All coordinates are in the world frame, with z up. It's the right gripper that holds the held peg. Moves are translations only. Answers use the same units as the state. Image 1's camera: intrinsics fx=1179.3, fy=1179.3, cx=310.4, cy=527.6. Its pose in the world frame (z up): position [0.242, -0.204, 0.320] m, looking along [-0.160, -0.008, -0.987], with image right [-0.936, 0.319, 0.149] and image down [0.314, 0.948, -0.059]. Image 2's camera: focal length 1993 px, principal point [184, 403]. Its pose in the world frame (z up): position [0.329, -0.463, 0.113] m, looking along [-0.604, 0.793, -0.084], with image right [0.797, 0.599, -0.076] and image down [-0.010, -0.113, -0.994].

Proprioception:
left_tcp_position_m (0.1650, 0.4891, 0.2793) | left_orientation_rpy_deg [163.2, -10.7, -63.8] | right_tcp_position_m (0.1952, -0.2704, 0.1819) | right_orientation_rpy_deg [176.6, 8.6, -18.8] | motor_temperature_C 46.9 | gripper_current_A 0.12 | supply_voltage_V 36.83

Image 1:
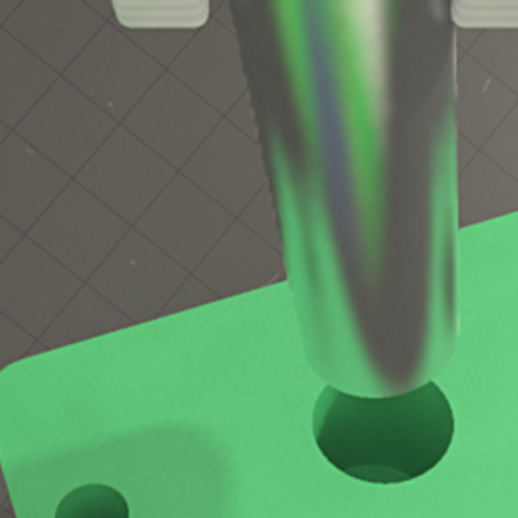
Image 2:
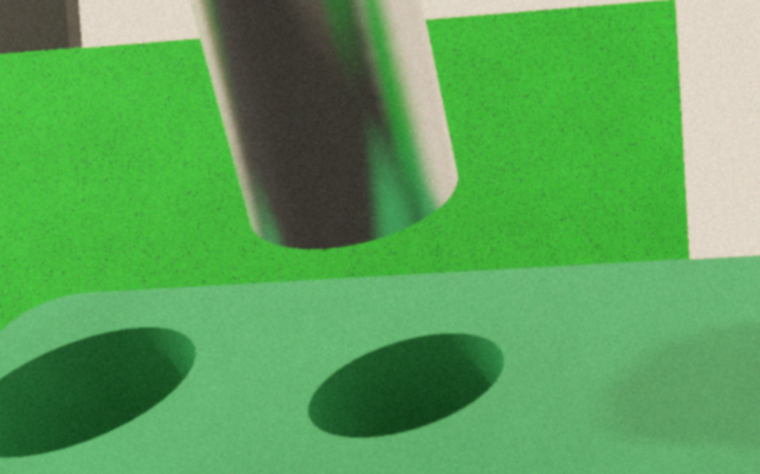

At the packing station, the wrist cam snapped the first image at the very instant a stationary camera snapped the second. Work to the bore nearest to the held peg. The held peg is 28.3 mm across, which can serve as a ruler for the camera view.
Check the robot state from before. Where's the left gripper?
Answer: (0.1650, 0.4891, 0.2793)
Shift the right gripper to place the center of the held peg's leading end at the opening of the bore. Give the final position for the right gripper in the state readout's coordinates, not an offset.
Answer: (0.1932, -0.2568, 0.1553)
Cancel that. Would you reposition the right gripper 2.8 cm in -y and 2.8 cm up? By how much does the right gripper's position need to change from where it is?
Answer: (0.0000, -0.0280, 0.0280)
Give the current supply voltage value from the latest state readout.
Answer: 36.83 V
